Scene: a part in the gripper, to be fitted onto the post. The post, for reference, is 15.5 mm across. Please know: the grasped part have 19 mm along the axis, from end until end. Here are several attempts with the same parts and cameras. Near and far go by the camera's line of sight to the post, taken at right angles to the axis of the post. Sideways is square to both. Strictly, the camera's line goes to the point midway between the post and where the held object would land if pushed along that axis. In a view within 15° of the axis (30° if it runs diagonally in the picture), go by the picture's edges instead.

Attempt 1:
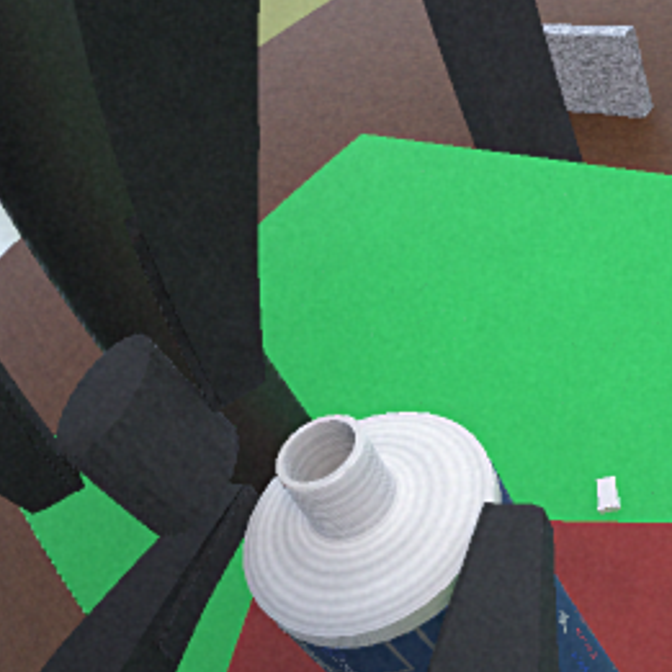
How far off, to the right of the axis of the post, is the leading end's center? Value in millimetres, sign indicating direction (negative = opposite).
-19.1
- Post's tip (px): (318,450)
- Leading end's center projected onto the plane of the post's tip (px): (199,488)
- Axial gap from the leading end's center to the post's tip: 2.7 mm

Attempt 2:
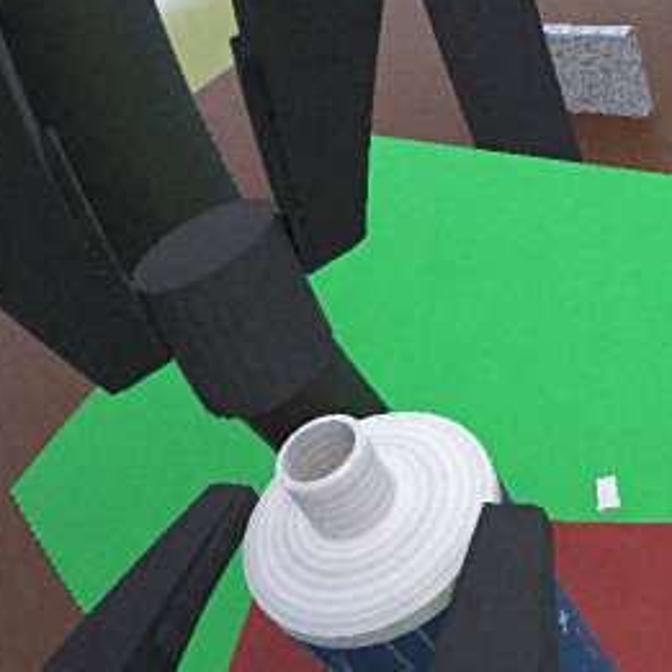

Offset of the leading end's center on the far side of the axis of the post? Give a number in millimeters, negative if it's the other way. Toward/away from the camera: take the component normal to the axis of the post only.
0.0

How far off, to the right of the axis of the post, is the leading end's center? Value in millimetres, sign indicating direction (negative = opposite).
0.0
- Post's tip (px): (318,450)
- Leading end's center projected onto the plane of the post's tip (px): (318,450)
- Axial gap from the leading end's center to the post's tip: 16.2 mm

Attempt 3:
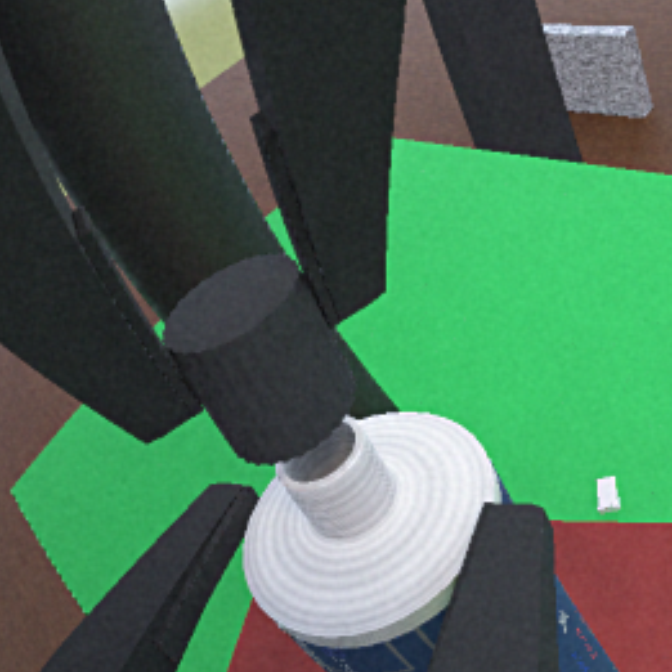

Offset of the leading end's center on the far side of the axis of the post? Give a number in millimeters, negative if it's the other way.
+1.6

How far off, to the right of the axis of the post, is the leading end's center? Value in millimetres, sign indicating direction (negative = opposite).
-0.1
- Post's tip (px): (318,450)
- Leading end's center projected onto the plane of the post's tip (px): (314,445)
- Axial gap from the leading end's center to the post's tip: 7.1 mm

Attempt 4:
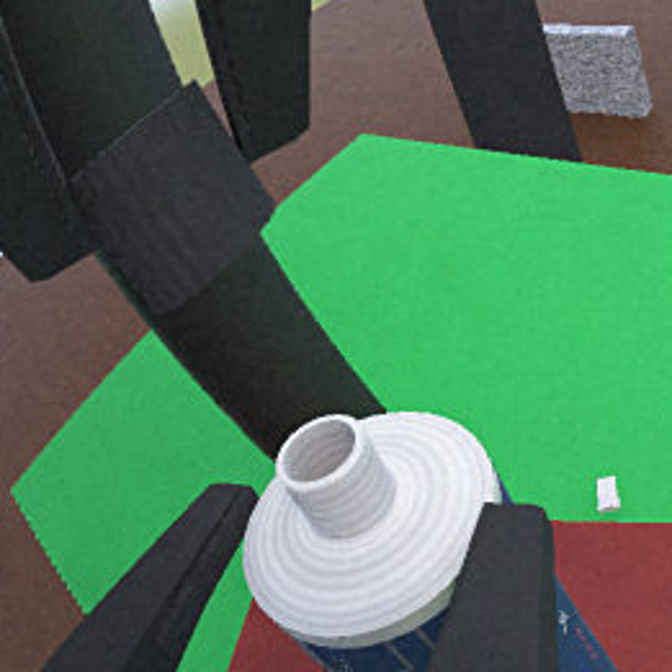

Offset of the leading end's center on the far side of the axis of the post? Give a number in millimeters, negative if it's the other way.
+1.5

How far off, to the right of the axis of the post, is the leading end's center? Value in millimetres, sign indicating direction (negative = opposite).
+0.6
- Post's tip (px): (318,450)
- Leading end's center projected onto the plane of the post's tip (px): (318,442)
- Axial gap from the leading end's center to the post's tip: 32.5 mm

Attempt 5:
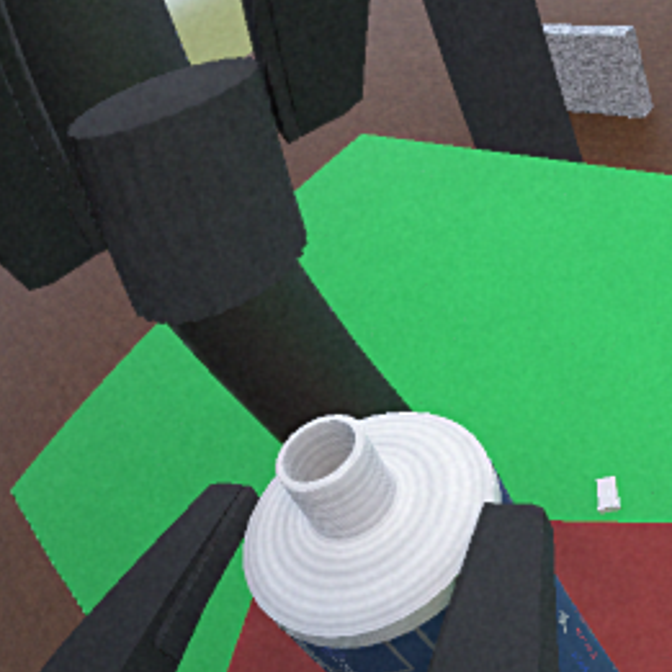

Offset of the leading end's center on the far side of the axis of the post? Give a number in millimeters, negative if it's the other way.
-14.8

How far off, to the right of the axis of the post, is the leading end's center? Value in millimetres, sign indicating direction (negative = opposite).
+0.5
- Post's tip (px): (318,450)
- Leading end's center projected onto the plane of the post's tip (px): (358,502)
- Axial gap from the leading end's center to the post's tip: 37.1 mm

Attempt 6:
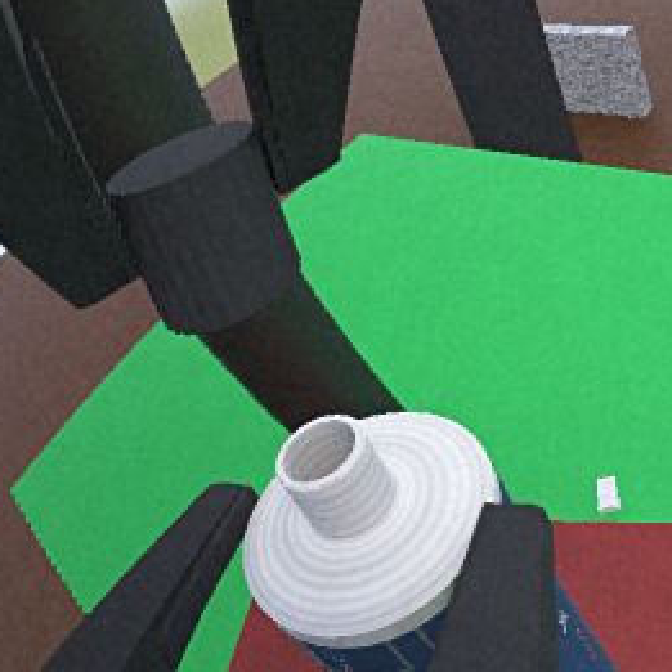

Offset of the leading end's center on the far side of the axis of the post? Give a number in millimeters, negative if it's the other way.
+4.1
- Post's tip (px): (318,450)
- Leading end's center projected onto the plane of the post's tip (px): (314,433)
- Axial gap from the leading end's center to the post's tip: 26.4 mm

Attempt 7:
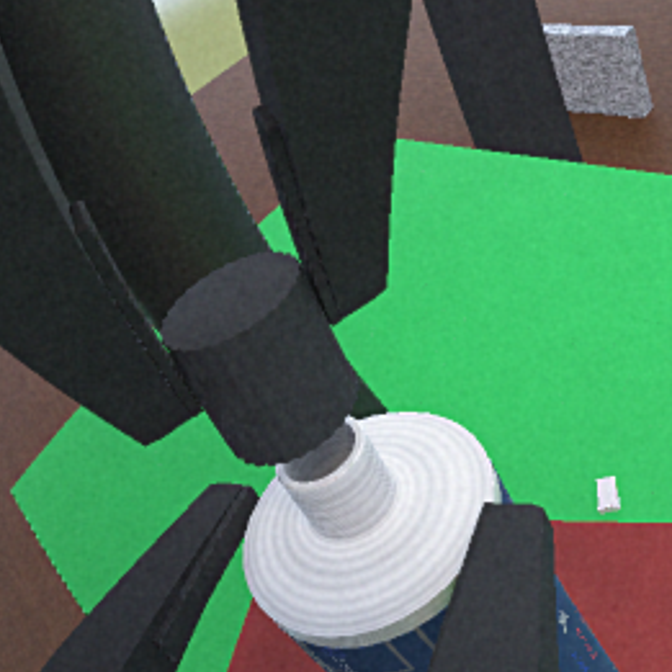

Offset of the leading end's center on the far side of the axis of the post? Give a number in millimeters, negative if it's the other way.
-0.3
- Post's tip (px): (318,450)
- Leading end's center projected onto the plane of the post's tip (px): (318,451)
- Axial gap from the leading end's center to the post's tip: 8.2 mm

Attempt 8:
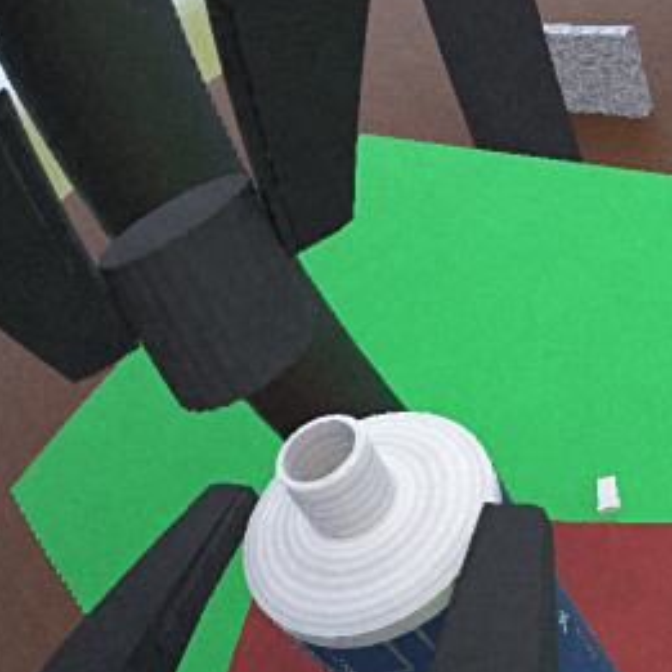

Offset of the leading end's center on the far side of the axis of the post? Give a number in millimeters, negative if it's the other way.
-7.0
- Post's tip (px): (318,450)
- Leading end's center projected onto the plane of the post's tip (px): (325,481)
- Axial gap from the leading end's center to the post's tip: 22.4 mm
